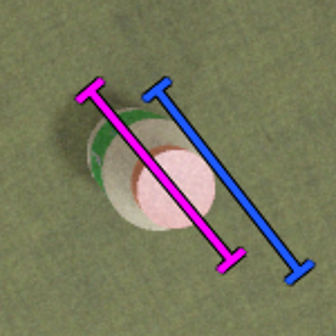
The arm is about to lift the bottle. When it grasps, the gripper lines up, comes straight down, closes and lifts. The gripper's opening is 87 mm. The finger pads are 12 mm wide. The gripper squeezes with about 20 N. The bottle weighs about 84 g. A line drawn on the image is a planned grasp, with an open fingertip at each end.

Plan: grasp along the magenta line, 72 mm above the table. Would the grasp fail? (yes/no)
no
